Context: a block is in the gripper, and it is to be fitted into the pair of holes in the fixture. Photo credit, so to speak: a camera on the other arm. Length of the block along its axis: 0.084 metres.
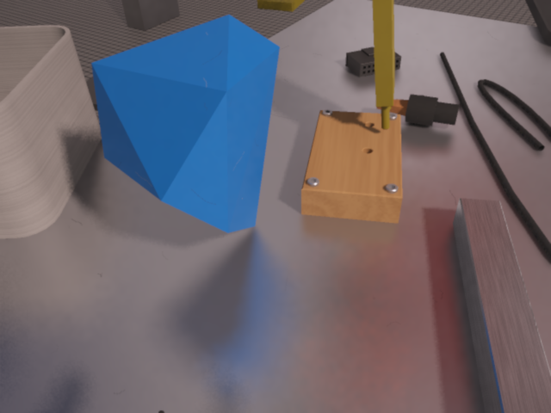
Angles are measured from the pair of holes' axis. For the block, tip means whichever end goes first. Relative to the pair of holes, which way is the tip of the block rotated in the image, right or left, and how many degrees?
Right, 8 degrees
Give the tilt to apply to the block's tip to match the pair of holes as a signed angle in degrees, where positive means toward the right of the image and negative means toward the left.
-8°
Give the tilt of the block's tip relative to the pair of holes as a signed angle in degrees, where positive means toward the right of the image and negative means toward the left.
+8°
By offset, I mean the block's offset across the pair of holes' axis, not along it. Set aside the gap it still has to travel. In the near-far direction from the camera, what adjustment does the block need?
Move it nearer the camera.
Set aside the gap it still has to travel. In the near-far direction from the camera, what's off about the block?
It's too far from the camera.
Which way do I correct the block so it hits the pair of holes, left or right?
left
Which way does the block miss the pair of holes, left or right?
right
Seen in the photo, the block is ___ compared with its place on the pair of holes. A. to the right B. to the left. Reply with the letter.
A
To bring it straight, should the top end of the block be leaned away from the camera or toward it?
Lean it 6 degrees toward the camera.
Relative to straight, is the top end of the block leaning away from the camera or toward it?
It leans 6 degrees away from the camera.
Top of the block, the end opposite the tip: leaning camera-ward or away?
Away
